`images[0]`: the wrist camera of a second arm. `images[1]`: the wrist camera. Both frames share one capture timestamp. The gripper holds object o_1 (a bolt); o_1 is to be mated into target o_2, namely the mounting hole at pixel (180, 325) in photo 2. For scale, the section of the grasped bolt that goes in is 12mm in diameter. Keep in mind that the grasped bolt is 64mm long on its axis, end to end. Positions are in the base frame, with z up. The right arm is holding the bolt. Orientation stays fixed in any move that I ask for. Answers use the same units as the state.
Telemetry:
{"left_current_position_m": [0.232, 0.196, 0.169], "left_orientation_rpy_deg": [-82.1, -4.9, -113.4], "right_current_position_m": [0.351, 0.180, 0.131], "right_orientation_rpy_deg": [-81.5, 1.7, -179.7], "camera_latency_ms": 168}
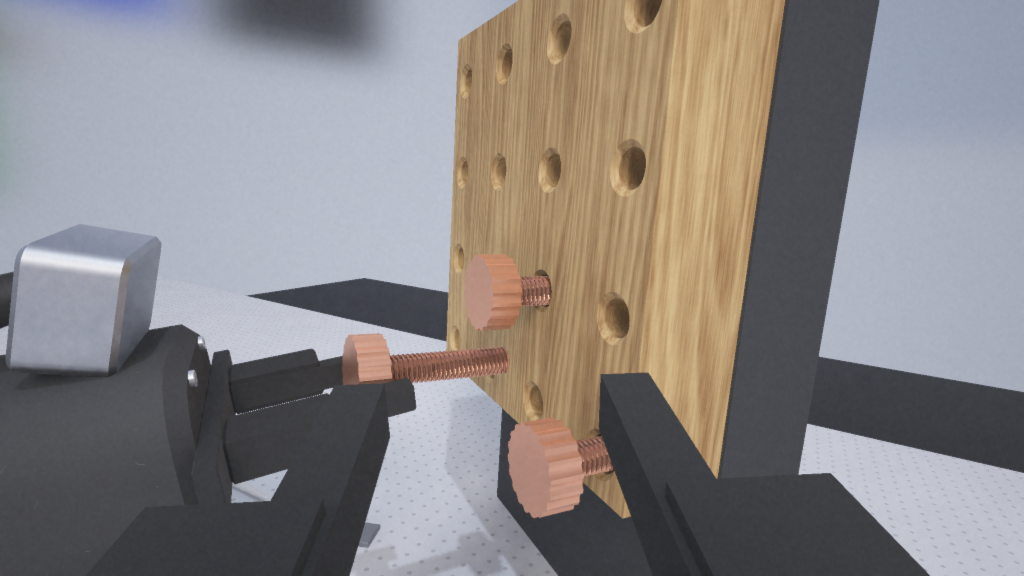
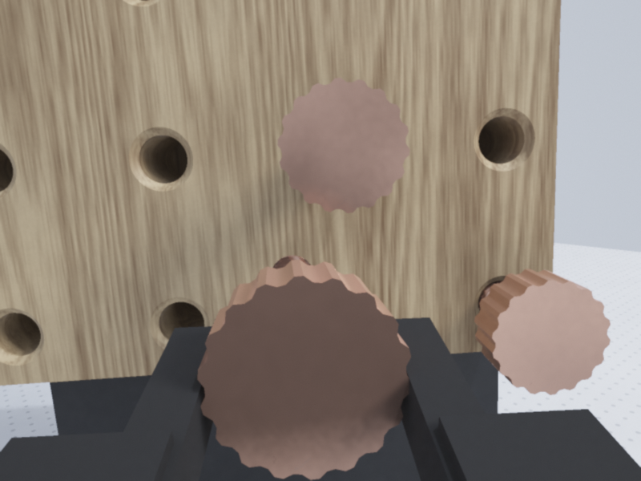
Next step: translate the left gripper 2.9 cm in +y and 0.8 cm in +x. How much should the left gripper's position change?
[0.008, 0.029, 0.000]
